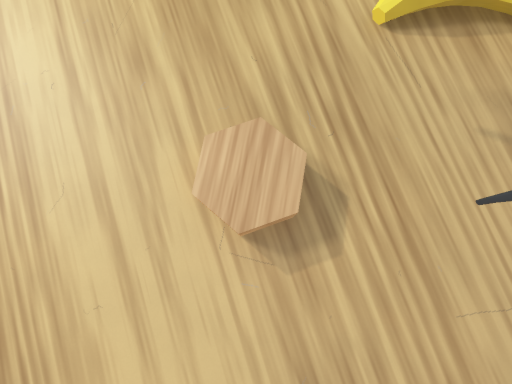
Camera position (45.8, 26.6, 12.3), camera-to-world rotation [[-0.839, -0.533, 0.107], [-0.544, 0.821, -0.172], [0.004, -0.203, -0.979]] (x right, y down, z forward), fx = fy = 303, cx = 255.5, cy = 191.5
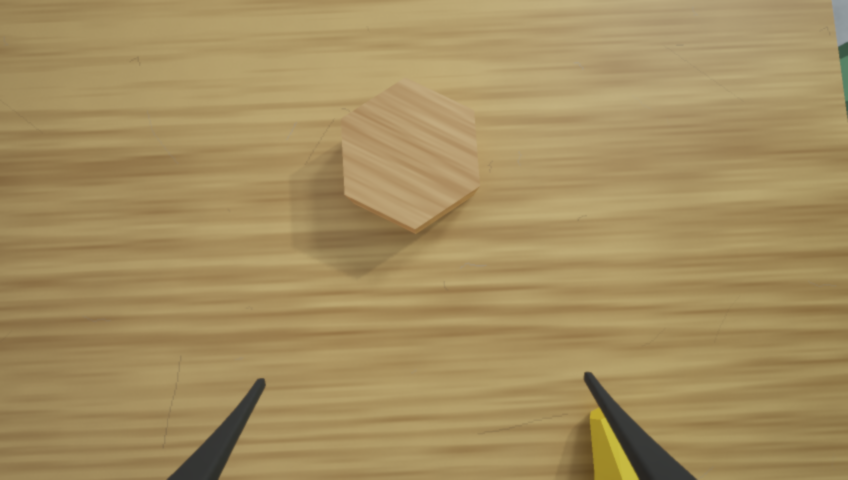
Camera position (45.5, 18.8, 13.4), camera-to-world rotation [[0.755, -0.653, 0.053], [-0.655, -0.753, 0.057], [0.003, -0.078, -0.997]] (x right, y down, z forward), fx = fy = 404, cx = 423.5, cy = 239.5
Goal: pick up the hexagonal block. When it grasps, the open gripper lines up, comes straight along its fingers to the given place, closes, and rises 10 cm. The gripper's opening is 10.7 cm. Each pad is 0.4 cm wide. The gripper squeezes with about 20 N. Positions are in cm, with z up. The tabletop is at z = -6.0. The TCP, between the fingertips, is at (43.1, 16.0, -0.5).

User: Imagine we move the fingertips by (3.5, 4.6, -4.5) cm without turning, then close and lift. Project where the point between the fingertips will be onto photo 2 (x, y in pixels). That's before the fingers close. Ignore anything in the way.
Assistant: (416, 223)

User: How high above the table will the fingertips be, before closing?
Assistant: 1.0 cm

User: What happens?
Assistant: A finger catches its edge, and pushes it aside.

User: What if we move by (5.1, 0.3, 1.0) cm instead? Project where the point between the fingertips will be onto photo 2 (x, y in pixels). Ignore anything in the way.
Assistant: (539, 273)
